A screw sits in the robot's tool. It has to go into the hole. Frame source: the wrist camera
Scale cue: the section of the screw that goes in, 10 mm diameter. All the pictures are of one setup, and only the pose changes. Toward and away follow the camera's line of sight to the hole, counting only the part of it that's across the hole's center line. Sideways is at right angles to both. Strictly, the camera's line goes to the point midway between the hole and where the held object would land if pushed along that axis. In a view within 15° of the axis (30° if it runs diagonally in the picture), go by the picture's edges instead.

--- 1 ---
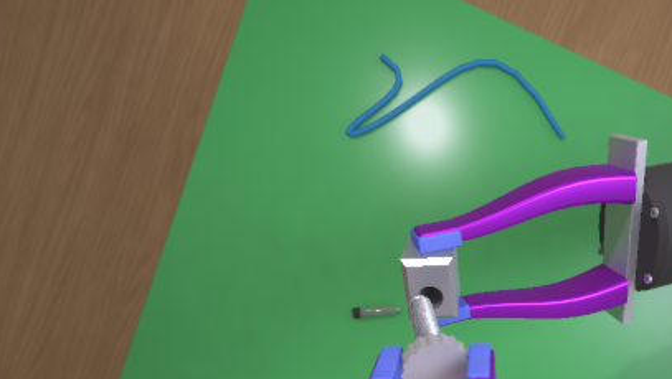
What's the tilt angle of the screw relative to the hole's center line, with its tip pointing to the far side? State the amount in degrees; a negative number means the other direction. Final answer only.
+4
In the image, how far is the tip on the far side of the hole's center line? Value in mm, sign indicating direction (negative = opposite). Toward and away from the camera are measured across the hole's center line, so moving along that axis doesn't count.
+1.0
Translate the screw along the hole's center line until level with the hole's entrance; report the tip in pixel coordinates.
(421, 298)
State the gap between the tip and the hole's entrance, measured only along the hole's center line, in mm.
7.3 mm

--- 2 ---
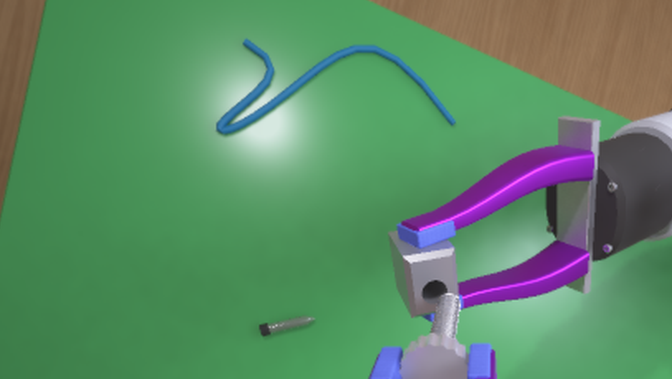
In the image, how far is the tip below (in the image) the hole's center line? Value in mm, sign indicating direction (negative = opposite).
+3.6
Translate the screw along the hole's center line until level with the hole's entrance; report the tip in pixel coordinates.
(445, 297)
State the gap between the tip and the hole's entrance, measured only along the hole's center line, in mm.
5.3 mm

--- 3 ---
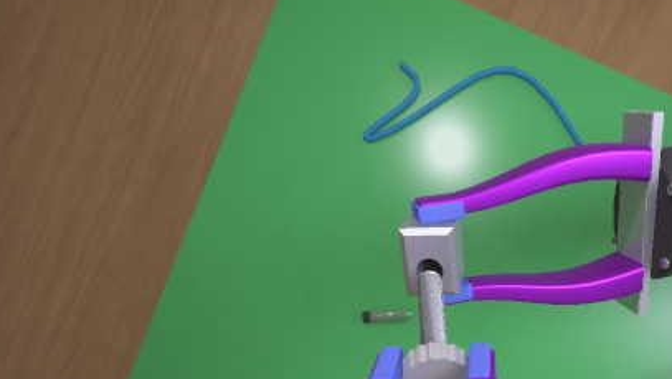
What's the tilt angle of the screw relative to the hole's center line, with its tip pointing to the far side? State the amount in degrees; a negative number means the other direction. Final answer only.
-15
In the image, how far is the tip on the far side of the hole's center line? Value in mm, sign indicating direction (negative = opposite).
+2.2
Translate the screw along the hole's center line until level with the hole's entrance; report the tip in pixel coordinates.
(430, 277)
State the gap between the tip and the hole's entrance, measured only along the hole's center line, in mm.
2.9 mm

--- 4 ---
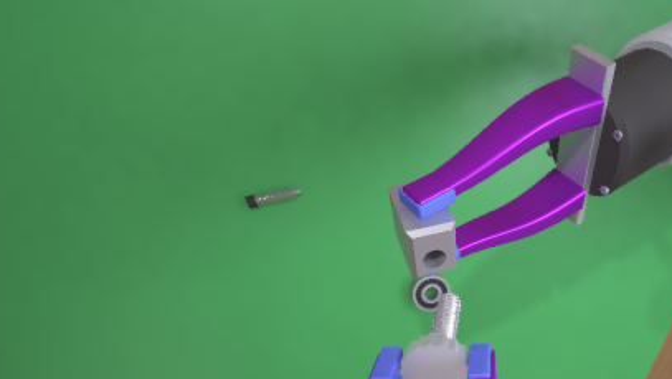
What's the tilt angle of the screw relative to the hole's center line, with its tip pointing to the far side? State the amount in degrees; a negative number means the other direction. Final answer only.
+29
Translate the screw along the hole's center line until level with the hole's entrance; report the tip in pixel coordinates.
(431, 260)
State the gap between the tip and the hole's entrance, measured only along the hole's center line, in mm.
26.9 mm

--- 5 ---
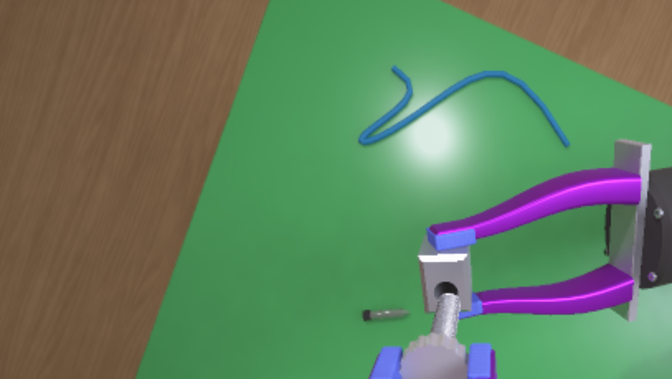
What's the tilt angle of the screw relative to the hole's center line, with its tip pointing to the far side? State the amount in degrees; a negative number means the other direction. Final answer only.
-2
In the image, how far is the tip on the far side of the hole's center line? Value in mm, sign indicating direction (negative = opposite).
-3.3
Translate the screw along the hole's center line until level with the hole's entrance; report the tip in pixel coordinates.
(451, 286)
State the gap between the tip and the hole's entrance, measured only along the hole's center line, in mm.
17.7 mm

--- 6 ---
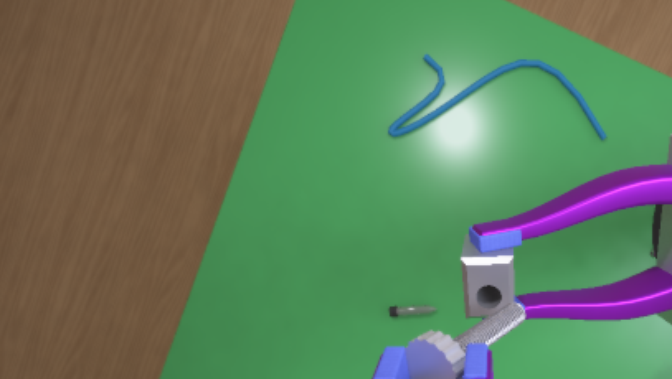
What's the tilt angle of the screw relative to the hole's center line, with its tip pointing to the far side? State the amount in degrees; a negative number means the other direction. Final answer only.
+1
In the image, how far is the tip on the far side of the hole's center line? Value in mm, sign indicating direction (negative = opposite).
+1.2
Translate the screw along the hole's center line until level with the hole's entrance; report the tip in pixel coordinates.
(515, 299)
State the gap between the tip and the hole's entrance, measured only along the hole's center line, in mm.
12.8 mm

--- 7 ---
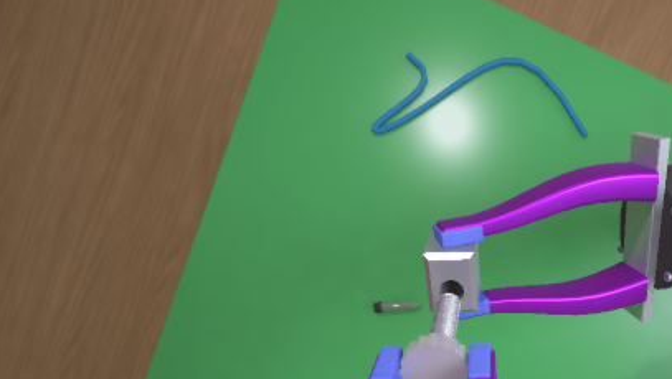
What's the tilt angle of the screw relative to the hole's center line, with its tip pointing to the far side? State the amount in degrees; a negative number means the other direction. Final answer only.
0
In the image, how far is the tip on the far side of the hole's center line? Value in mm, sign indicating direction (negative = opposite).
0.0
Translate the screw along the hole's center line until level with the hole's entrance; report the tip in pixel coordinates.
(451, 291)
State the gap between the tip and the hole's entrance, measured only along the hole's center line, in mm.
11.5 mm

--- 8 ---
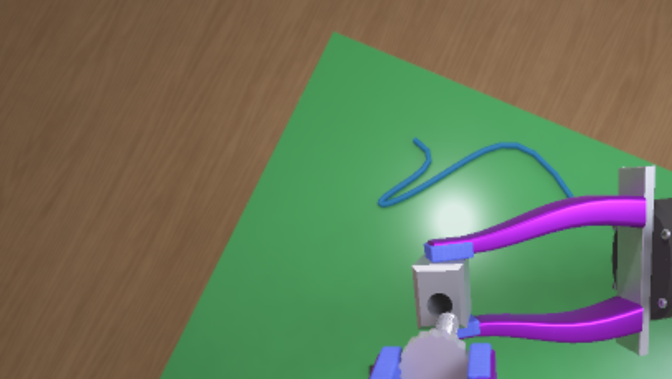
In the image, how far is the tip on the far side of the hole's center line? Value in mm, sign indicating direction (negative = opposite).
+5.0
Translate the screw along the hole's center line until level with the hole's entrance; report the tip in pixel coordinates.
(448, 321)
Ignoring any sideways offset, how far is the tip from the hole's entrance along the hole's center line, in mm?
Unclear at this size: roughly 0 to 21 mm. A closer look would help.
